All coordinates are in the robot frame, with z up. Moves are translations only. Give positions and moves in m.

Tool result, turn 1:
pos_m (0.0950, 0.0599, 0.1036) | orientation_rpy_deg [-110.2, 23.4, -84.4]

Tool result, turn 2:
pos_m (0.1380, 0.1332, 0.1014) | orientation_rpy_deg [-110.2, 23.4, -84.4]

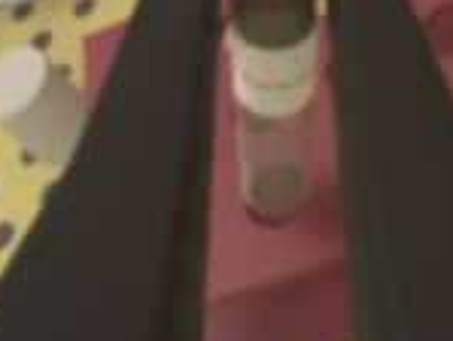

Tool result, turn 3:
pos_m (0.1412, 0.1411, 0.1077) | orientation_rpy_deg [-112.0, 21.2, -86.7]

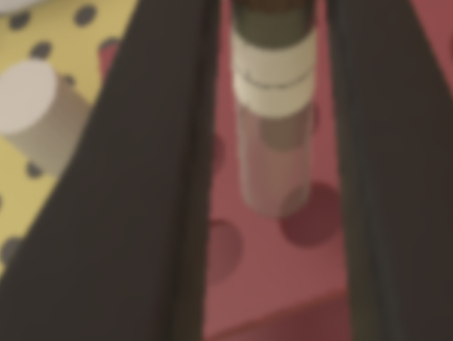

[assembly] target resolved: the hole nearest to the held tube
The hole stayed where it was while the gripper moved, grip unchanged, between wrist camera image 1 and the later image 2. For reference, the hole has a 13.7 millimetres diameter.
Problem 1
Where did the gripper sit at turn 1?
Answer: (0.0950, 0.0599, 0.1036)
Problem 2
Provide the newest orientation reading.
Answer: [-112.0, 21.2, -86.7]
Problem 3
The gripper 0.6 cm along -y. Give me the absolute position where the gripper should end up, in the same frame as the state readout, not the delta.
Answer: (0.1412, 0.1351, 0.1077)
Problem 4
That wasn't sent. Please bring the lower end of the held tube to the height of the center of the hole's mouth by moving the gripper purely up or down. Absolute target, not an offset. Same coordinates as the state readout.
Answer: (0.1412, 0.1411, 0.0942)
